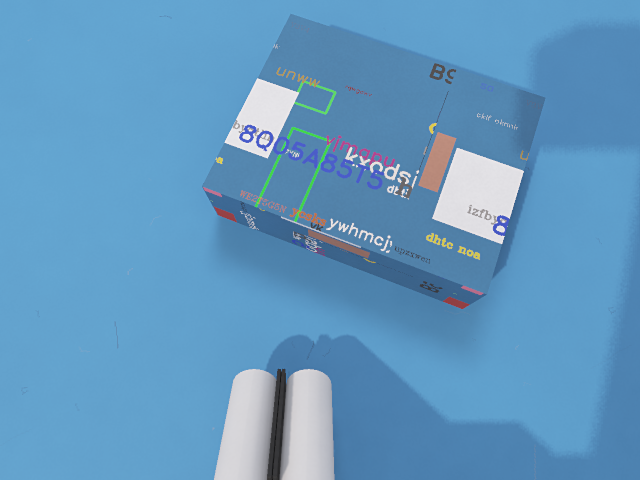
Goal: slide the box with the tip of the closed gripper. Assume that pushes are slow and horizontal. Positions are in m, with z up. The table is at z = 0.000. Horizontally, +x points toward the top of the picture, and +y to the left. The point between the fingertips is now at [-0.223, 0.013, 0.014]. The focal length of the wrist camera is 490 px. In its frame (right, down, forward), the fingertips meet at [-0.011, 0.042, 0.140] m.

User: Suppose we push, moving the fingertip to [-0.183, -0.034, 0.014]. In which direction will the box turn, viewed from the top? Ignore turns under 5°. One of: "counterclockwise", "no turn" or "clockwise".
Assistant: counterclockwise
